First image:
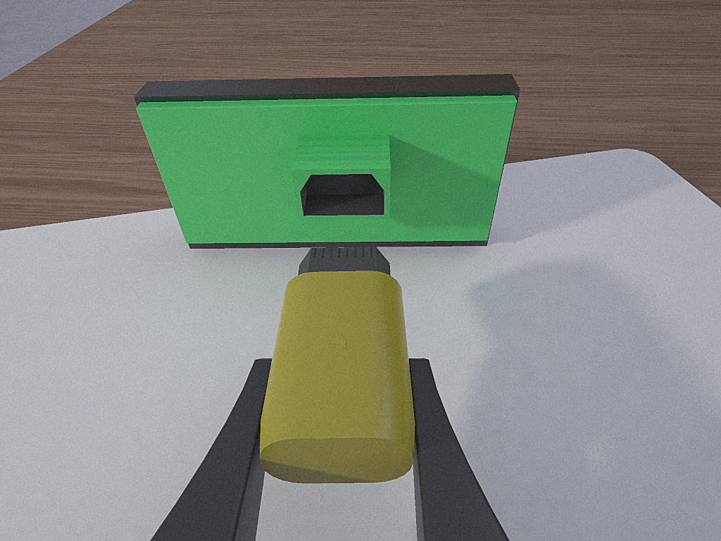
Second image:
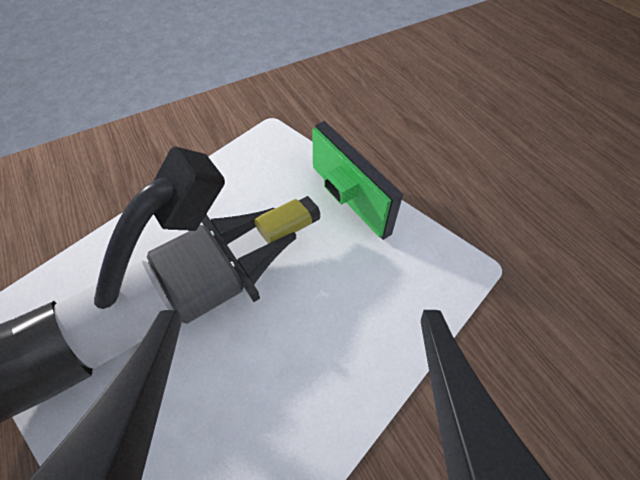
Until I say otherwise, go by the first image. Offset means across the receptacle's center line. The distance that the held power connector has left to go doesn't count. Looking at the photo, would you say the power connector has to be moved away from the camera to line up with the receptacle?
No
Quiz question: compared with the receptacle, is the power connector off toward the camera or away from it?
Away from it
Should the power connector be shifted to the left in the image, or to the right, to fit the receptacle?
It should be shifted to the left.
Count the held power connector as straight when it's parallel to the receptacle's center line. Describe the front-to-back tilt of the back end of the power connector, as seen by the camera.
Leaning toward the camera
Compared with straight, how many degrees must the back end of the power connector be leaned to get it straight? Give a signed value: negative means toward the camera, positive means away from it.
+3.6°
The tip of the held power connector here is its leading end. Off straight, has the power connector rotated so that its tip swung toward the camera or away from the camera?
Away from the camera
